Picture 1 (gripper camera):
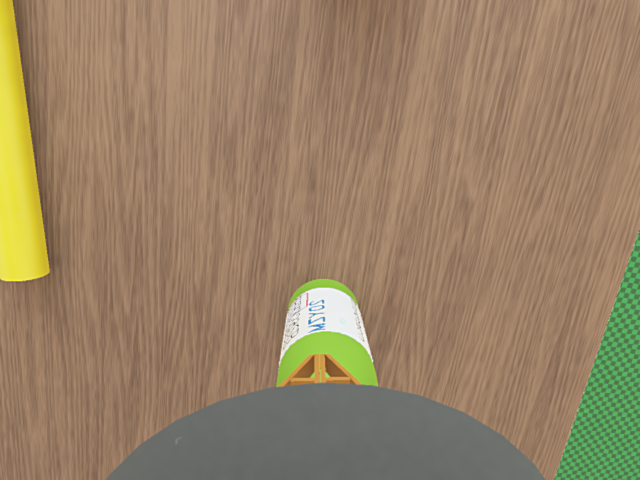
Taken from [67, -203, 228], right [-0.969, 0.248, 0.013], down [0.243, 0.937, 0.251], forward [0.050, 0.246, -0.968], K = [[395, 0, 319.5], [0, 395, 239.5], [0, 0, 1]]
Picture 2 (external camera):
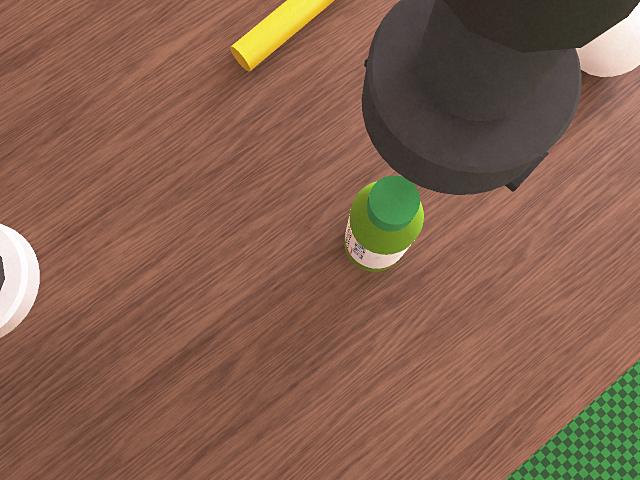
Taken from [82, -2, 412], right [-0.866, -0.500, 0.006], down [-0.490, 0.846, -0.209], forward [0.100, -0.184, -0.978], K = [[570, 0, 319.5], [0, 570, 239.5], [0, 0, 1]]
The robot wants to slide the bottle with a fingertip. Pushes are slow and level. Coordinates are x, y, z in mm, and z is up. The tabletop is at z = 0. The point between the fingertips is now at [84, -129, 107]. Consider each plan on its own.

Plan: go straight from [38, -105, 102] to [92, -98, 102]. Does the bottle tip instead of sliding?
Yes

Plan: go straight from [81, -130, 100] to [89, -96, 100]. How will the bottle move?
It starts to tip over.
